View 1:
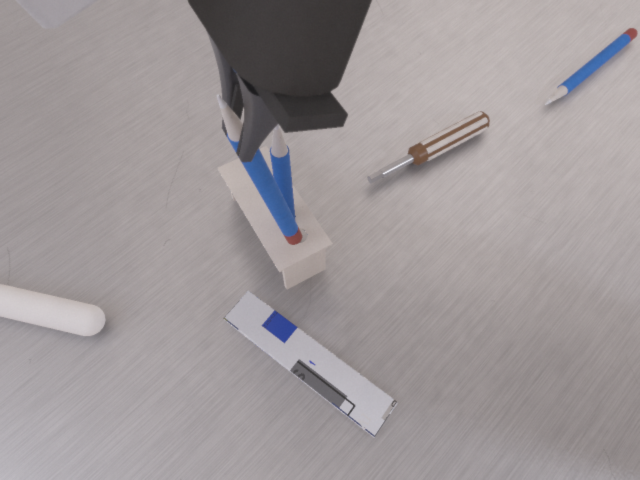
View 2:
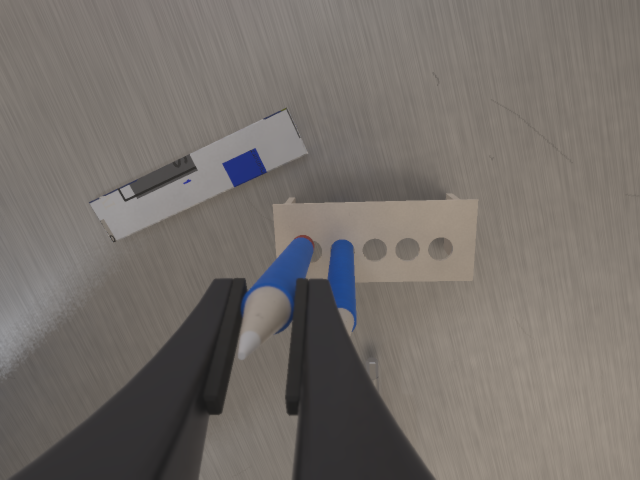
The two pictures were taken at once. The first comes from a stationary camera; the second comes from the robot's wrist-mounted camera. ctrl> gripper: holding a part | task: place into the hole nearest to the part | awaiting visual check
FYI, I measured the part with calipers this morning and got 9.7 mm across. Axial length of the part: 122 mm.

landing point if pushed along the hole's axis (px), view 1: (295, 241)
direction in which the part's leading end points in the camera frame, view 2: [0.00, -0.09, 1.00]
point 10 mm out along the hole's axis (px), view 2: (308, 259)
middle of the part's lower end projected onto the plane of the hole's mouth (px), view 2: (304, 243)
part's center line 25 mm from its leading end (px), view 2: (298, 254)
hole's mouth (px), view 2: (310, 251)
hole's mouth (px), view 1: (298, 235)
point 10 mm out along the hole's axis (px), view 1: (297, 227)
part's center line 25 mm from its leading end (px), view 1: (284, 218)
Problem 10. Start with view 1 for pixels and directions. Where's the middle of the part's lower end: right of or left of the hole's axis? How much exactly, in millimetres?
2.5 mm left
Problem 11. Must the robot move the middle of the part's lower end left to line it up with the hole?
no
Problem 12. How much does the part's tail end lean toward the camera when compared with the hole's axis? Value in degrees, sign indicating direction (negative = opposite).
1.9
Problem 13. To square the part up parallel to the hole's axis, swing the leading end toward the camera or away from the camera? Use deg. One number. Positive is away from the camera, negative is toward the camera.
-1.9
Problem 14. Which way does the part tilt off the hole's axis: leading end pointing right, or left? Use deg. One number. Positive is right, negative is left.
10.7
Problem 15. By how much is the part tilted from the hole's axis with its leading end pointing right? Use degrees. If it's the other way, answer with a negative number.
10.7
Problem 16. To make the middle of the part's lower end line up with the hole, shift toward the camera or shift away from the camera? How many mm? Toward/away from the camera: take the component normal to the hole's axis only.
3.8 mm away
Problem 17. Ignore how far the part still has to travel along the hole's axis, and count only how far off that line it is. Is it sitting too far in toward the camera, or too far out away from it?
Too far in toward the camera
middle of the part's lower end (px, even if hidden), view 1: (294, 238)
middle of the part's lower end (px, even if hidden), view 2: (303, 246)
